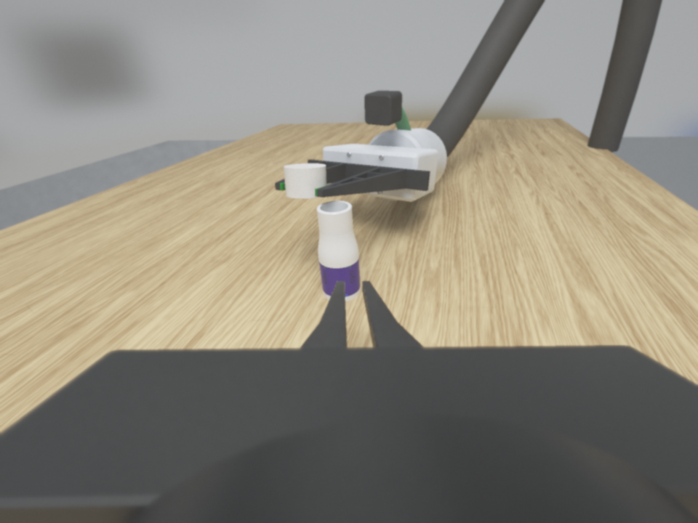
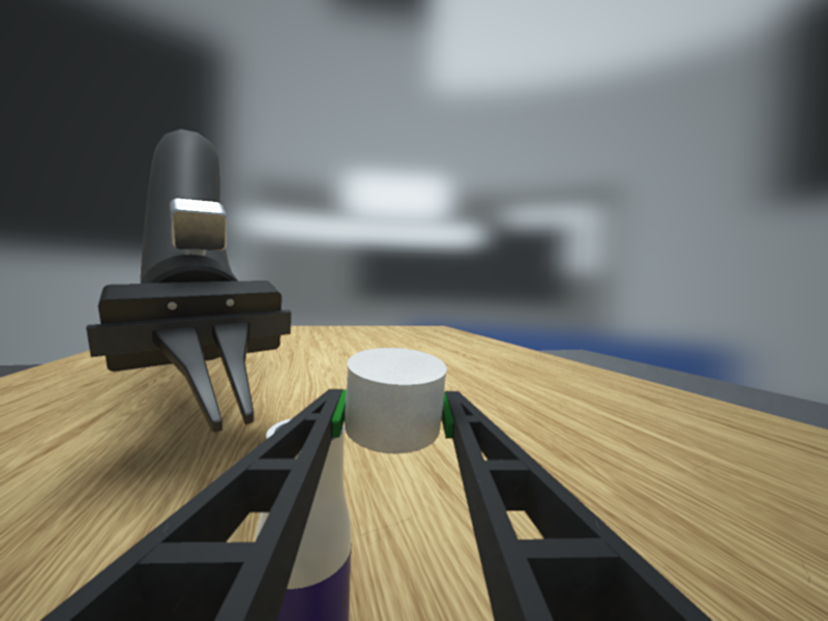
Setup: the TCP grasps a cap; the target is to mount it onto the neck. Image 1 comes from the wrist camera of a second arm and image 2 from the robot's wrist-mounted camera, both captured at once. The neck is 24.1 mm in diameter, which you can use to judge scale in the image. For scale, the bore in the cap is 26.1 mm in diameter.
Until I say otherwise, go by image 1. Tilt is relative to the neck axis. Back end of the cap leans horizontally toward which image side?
Right
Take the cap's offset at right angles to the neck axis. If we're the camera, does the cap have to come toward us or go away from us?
toward us
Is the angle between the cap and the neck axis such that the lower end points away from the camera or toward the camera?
toward
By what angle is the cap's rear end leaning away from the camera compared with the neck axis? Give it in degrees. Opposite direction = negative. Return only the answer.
+8
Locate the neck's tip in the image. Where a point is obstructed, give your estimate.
(334, 206)
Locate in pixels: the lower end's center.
(306, 194)
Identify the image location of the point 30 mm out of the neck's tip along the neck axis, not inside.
(330, 163)
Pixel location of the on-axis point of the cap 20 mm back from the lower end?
(304, 166)
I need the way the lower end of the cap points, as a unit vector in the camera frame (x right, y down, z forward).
[0.02, 0.93, 0.38]
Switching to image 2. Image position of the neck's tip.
(306, 428)
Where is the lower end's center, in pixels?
(392, 425)
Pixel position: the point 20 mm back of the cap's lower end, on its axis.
(397, 365)
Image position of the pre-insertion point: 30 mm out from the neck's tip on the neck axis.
(308, 336)
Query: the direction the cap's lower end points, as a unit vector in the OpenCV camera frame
[-0.09, 0.98, 0.19]
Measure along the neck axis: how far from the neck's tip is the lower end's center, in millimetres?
3.3 mm
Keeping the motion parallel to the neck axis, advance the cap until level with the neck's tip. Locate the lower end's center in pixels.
(392, 436)
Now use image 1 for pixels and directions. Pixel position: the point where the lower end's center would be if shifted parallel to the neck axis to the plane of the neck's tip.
(307, 199)
